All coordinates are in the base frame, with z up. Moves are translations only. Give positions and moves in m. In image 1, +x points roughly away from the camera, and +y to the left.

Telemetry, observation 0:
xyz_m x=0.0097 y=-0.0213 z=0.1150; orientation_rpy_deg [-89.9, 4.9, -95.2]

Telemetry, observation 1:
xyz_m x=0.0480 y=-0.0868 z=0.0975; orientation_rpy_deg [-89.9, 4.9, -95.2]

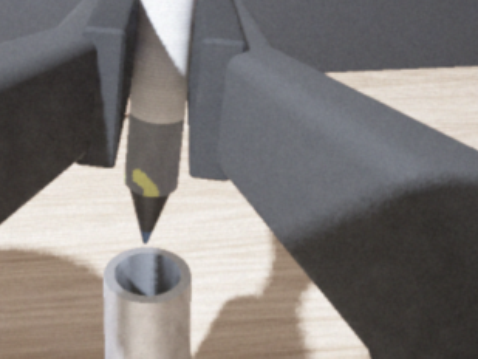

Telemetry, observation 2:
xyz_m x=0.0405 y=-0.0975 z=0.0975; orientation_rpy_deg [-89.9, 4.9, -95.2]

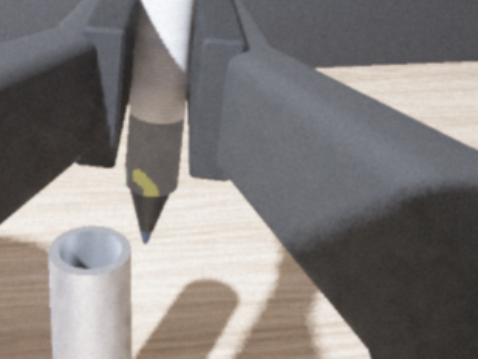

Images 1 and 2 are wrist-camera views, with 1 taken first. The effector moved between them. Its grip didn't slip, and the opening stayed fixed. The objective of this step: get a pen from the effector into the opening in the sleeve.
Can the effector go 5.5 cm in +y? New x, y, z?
x=0.0405 y=-0.0425 z=0.0975
